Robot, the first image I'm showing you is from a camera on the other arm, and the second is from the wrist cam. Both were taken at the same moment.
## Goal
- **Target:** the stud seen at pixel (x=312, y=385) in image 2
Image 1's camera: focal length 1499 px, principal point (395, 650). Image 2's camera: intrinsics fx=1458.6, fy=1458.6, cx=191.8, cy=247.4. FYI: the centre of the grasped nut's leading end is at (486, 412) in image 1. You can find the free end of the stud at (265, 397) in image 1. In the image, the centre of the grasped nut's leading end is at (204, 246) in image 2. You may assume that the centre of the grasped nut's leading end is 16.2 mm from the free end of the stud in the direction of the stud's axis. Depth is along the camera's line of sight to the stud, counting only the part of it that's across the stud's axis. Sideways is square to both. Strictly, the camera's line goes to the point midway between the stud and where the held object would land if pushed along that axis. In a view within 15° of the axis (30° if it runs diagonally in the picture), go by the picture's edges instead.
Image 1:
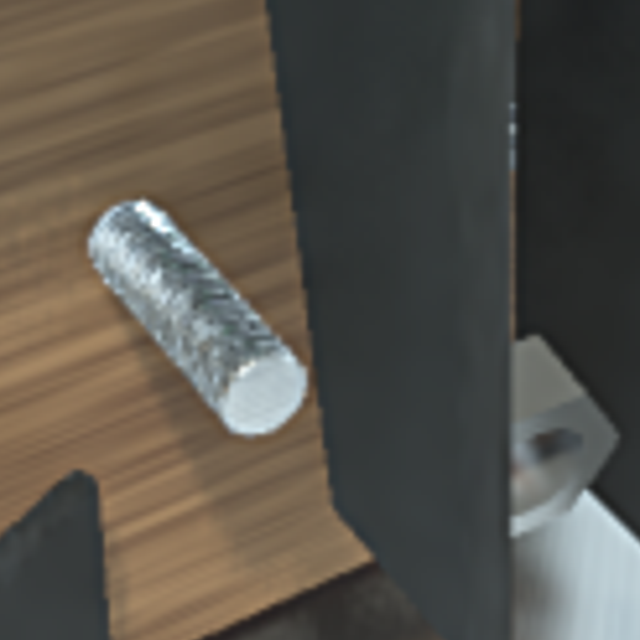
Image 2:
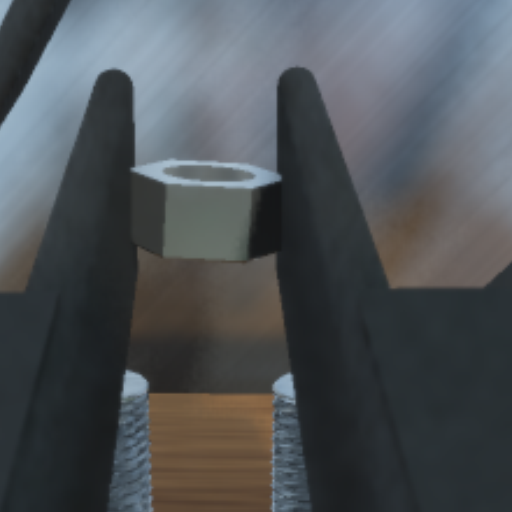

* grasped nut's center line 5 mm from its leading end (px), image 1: (520, 457)
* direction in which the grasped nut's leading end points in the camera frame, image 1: [-0.47, -0.73, 0.49]
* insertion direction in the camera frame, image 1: [-0.52, -0.65, 0.55]
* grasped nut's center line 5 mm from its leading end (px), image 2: (207, 192)
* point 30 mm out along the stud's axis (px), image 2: (316, 85)
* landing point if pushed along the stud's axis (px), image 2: (206, 407)
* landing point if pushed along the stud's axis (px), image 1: (372, 299)

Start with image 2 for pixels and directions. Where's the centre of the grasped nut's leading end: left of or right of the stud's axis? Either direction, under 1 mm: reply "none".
left

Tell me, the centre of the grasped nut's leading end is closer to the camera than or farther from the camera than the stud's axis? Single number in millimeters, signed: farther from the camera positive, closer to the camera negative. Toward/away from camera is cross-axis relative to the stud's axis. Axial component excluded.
-5

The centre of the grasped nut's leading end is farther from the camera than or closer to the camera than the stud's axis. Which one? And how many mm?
5 mm closer

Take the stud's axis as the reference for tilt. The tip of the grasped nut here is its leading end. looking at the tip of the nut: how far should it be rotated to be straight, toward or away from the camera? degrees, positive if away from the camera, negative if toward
+6°

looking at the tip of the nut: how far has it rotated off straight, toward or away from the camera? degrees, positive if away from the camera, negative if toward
-6°
